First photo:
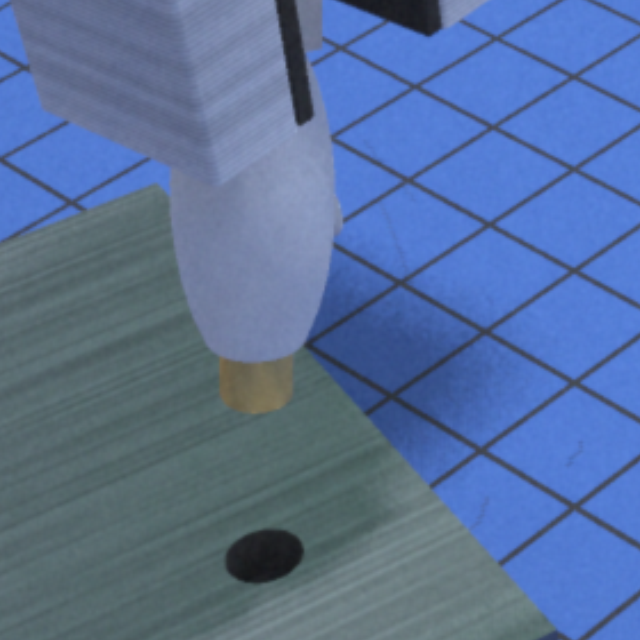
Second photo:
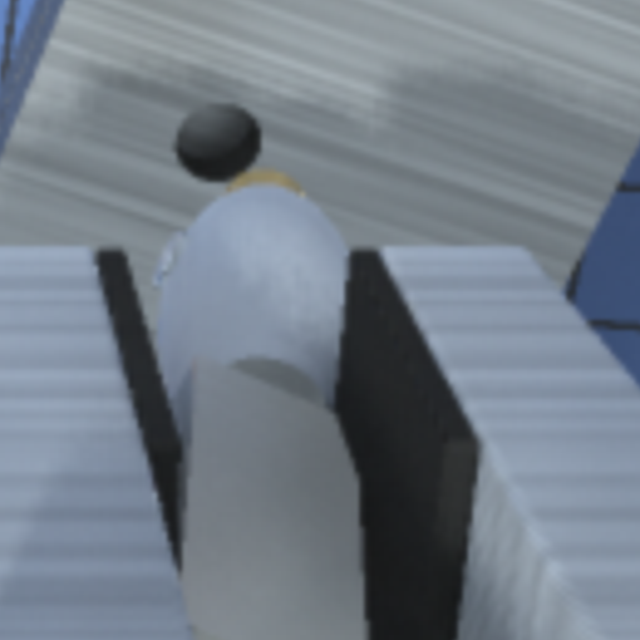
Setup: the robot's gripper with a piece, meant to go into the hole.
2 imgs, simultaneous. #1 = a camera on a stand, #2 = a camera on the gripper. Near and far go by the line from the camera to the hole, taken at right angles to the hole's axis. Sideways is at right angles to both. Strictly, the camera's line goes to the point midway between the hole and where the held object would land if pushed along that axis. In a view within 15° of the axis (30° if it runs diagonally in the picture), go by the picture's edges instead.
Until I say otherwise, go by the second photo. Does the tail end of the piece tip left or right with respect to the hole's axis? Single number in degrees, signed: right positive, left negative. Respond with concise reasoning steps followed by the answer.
Leading end at (263, 206)
30 mm back along its center line: (257, 447)
If it were straight, that would be at (372, 447)
The difference has a component of 104.7 px left
At about 20.87 px/mm, that's 104.7 / 20.87 = 5.0 mm
Its tail end leans asin(5.0 / 30) = 10° that way, so its leading end points right
So: -10

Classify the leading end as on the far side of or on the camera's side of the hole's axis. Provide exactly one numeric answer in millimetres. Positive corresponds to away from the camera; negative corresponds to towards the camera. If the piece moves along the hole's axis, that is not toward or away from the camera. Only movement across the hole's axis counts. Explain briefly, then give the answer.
The second photo: leading end at (263, 206), hole at (218, 142)
The first photo: leading end at (257, 394), hole at (264, 555)
Let g be the gap along the axis, d the offset away from the second photo's camera, and s the offset to the right in the second photo
s ≈ 1.0 mm
In the second photo it looks 4.6 mm out along the axis: 0.4 g + 0.92 d - 0.01 s = 4.6
In the first photo it looks 11.1 mm out along the axis: 0.74 g + 0.3 d - 0.61 s = 11.1
Solving: g = 16.7 mm, d = -2.3 mm
So: -2.3
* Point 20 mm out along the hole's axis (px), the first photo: (224, 348)
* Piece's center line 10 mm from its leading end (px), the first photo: (254, 271)
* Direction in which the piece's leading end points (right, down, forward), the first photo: [-0.09, 0.90, 0.43]
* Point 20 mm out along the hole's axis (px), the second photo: (271, 265)
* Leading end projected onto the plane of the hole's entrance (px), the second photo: (219, 108)
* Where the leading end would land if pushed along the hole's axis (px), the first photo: (289, 567)
